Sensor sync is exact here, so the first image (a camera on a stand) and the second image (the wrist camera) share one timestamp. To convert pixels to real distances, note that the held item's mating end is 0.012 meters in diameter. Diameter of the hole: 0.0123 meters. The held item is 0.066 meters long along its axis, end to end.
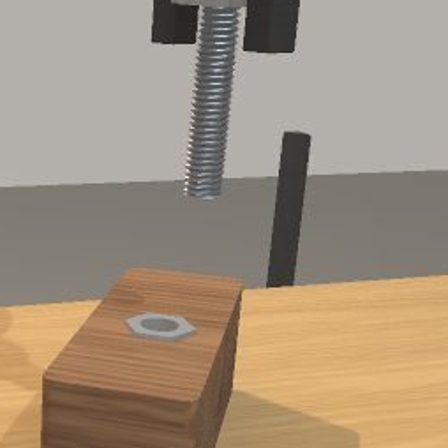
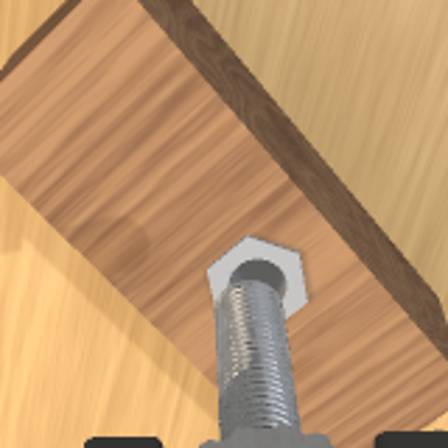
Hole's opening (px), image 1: (159, 324)
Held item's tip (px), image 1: (202, 195)
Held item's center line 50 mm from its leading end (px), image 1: (218, 27)
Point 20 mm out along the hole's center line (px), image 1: (164, 263)
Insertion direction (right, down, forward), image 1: [-0.02, 0.95, 0.31]
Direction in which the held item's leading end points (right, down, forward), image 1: [-0.02, 0.93, 0.36]
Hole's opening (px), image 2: (257, 286)
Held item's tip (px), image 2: (249, 309)
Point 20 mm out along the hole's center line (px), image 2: (257, 331)
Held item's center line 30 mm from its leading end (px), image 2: (257, 405)
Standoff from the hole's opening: 0.0396 m
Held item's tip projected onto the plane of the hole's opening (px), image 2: (249, 220)
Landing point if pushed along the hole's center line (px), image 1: (191, 316)

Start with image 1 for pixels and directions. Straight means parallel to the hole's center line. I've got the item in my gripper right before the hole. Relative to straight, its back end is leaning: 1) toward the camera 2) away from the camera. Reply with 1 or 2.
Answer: 1

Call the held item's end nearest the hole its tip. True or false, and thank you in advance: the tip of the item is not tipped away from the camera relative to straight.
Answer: False

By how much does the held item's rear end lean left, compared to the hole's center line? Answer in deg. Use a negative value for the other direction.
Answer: -1

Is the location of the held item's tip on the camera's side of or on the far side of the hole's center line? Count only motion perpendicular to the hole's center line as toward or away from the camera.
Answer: Far side

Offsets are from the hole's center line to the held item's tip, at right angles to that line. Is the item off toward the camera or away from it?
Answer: away
